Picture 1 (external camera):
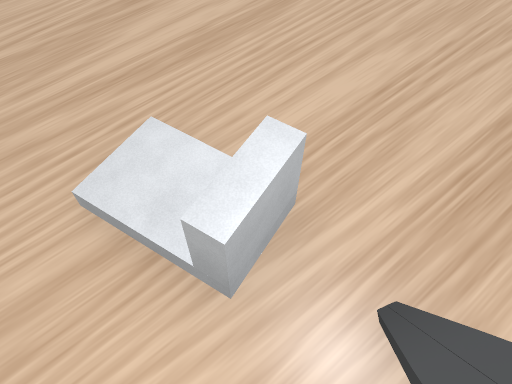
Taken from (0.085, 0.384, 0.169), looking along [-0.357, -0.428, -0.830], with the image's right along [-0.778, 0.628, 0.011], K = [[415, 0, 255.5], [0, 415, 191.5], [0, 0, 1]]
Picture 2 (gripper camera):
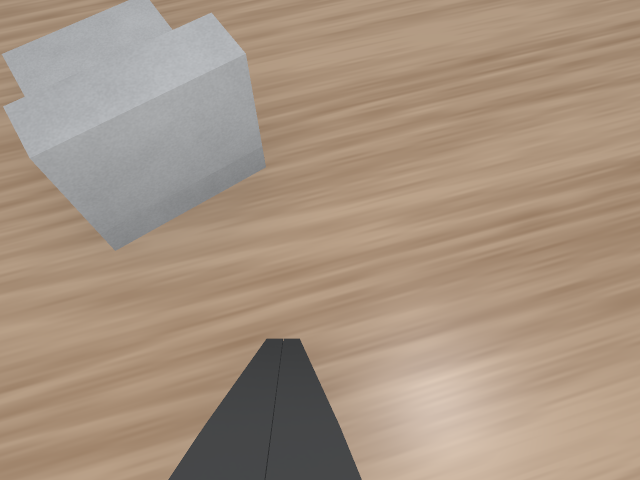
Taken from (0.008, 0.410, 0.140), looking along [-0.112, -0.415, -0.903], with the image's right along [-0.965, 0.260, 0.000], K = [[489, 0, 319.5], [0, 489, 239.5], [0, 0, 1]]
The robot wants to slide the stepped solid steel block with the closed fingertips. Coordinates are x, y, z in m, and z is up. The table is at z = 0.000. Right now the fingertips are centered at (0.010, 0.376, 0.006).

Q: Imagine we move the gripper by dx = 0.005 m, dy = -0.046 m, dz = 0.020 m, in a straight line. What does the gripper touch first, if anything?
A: Nothing

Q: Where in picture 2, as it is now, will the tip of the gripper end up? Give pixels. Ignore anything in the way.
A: (224, 173)

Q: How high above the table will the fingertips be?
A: 0.026 m
